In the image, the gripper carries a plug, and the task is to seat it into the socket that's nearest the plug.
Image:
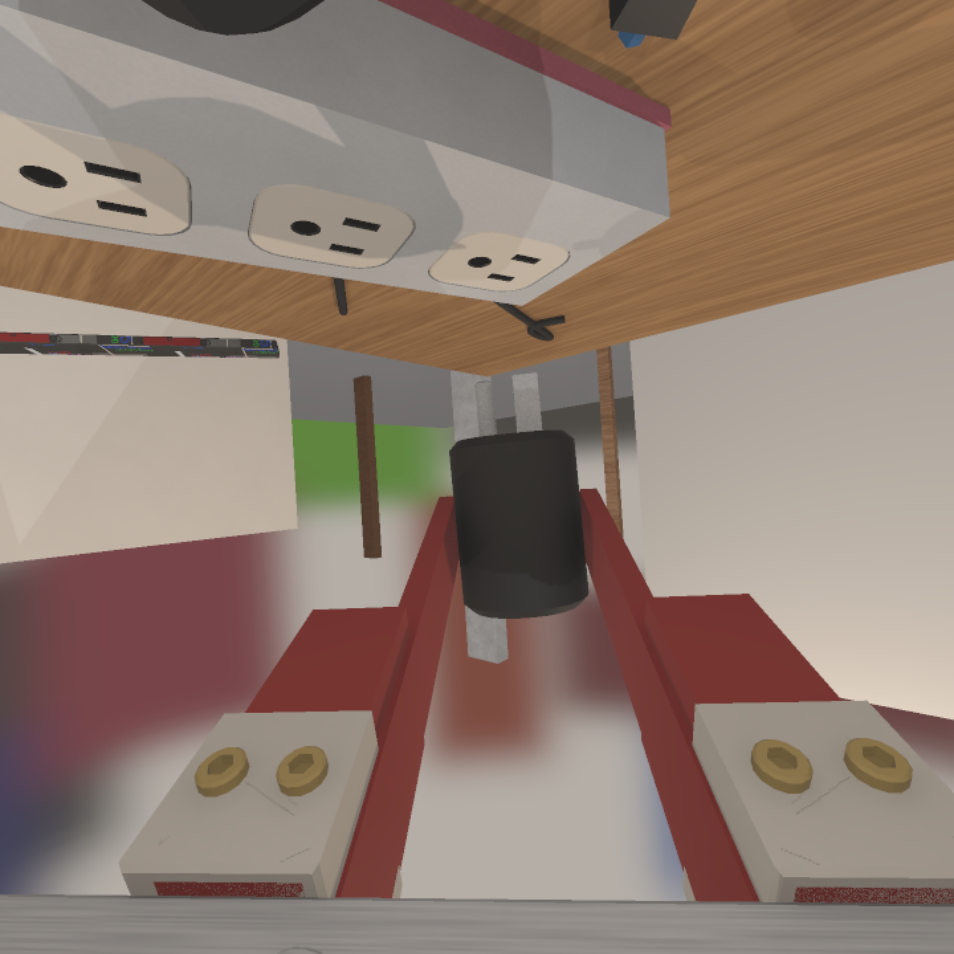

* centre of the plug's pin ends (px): [504, 380]
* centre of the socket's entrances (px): [497, 265]
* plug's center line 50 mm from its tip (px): [522, 564]
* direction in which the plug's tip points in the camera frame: [-0.10, -1.00, 0.00]
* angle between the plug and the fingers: 73°
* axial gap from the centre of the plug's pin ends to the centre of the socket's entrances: 33 mm
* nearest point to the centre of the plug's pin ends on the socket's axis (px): [505, 383]
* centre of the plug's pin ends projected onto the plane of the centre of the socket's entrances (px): [497, 258]

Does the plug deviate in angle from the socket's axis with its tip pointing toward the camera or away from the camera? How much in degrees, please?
toward, 1°

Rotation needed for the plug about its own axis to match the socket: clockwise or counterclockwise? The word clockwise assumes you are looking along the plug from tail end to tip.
clockwise

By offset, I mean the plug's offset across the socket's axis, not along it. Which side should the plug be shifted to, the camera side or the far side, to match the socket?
The far side, 5 mm.

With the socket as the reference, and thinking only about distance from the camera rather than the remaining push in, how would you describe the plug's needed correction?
Further from the camera

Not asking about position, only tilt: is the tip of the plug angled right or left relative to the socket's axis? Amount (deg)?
left, 2°

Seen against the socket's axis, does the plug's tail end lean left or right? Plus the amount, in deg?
right, 2°
